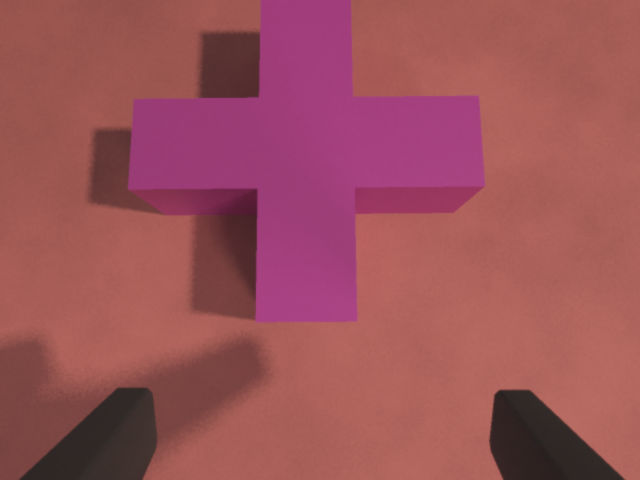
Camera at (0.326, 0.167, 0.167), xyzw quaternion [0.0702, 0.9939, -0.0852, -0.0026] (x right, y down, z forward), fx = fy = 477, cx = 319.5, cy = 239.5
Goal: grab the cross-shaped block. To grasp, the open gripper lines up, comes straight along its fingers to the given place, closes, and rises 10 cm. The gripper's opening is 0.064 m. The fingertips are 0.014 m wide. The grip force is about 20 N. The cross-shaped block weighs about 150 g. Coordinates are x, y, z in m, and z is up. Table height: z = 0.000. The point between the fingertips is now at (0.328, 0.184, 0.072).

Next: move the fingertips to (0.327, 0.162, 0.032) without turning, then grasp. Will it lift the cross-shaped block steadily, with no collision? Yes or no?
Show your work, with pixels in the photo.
Open fingertips: (202, 306) and (431, 307)
Their height above the table: 0.032 m
Way in: clear.
The fingers overlap it by 0.003 m from their tips.
Width at the pads: 0.027 m
Once gripped, the pads press on it head-on.
Weight: about 150 g
Center of mass: (307, 161)
The pads can hold that.
Answer: Yes
